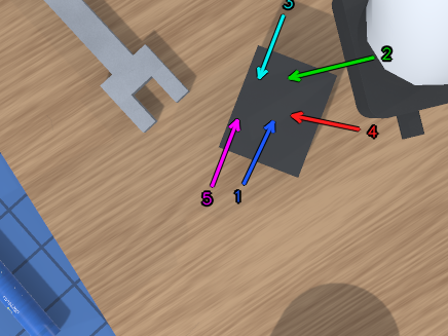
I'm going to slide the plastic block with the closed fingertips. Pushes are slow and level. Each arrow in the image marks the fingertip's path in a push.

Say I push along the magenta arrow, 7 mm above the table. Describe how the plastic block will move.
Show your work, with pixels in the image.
The push goes from (212, 185) to (237, 120).
In the image, it goes mostly up.
The center of mass is at (278, 111).
The push's line passes left of the center of mass.
Pushing up, left of the center of mass, turns it clockwise.
Answer: It slides, and turns clockwise by about 25° (seen from above).
